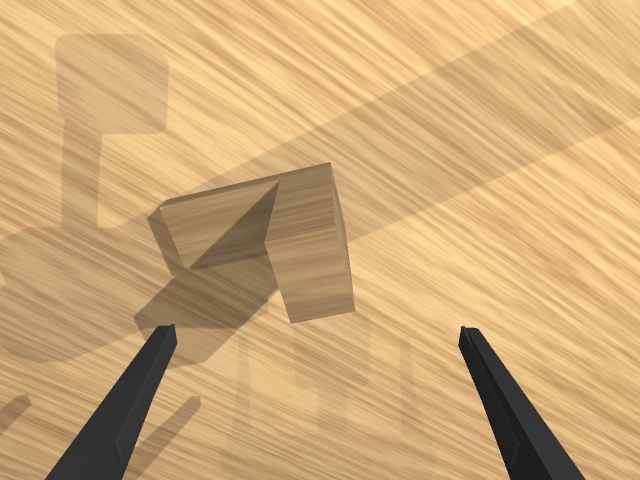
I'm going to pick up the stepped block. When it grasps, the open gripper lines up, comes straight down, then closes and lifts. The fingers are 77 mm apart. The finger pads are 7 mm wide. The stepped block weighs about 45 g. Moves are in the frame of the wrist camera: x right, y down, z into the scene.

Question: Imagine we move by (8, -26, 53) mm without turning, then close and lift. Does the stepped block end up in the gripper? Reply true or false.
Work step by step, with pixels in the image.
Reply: Open fingertips: (241, 239) and (438, 240)
Their height above the table: 46 mm
Way in: clear.
The fingers overlap it by 28 mm from their tips.
Width at the pads: 23 mm
Once gripped, the pads press on it about 5° from head-on.
Weight: about 45 g
Center of mass: (290, 229), 11 mm horizontally from the middle of where it's gripped
The pads can hold that.
Answer: true

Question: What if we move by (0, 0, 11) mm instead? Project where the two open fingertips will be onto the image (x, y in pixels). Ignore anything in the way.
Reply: (188, 325) and (447, 327)

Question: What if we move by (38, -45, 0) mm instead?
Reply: (314, 167) and (597, 170)

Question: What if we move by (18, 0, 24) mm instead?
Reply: (254, 318) and (492, 319)

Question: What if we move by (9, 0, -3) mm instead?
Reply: (205, 335) and (495, 337)
